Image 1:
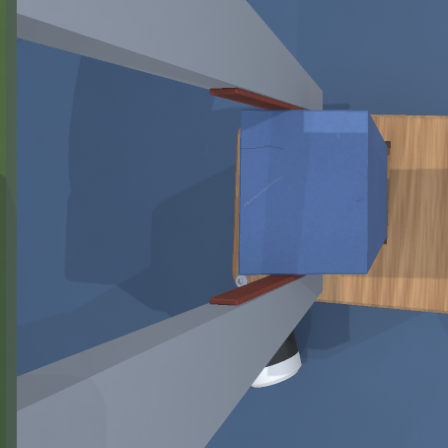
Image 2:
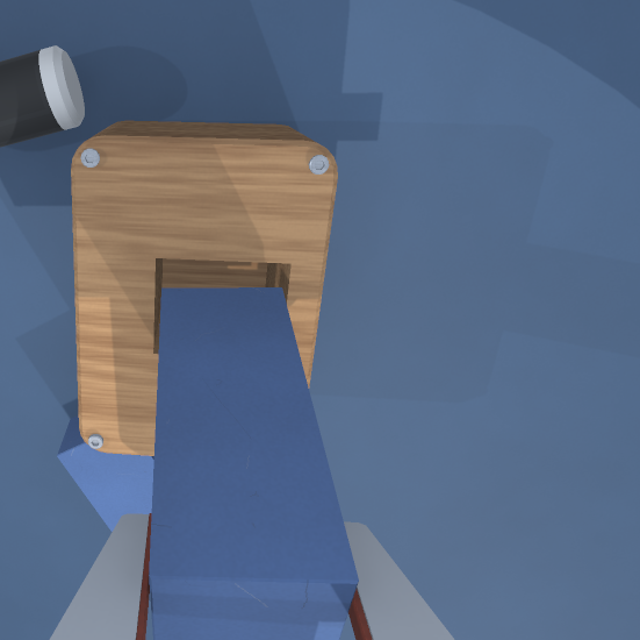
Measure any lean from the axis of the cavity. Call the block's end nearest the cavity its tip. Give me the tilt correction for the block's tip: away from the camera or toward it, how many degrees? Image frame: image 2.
Away from the camera, 14°

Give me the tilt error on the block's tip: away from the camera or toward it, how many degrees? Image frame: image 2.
Toward the camera, 14°

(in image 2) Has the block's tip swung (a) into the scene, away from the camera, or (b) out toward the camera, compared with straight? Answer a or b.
b

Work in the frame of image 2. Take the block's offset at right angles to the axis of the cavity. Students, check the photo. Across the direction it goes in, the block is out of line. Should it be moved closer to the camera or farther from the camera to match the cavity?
Closer

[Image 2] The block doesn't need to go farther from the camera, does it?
No, it doesn't.

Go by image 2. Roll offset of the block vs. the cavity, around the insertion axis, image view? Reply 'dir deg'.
ccw 2
